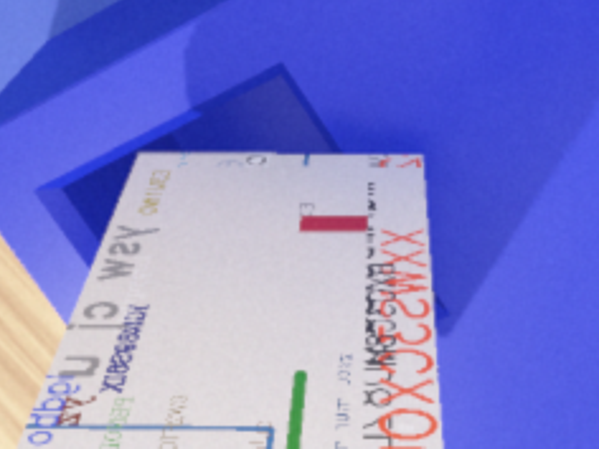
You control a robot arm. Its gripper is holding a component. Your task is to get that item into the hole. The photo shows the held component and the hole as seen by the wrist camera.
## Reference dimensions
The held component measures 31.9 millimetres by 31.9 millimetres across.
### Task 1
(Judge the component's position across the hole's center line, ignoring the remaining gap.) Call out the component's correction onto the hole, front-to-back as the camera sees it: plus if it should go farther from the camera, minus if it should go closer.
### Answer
+3.0 mm
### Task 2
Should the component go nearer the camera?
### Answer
No
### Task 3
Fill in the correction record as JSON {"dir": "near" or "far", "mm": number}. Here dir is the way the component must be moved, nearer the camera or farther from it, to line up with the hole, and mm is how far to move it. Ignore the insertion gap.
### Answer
{"dir": "far", "mm": 3.0}
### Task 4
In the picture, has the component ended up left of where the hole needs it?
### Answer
No
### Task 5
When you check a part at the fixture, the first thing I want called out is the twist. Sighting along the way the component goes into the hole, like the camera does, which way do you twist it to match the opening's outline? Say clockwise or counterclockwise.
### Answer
counterclockwise
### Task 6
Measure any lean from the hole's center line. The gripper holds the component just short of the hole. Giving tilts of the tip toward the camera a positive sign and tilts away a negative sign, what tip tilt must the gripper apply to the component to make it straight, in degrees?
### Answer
+7°
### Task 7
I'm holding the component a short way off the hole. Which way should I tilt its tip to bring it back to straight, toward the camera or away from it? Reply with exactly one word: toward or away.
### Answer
toward
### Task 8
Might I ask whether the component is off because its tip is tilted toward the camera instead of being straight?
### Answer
No
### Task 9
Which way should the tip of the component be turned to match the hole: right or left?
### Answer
Right
